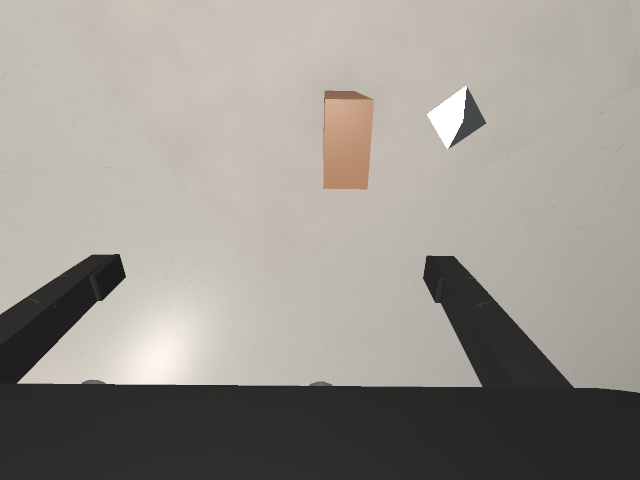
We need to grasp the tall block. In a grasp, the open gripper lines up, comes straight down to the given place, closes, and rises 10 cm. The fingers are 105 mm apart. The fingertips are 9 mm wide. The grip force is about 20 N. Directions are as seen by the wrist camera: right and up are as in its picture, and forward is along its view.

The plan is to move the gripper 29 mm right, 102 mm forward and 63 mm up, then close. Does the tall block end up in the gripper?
Yes.

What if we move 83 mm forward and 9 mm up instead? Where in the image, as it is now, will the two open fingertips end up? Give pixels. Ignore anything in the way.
[204, 239] and [381, 240]

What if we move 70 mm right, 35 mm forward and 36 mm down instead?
[321, 338] and [555, 340]

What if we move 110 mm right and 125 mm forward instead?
[378, 252] and [524, 252]

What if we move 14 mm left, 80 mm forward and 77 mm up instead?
[178, 123] and [357, 123]
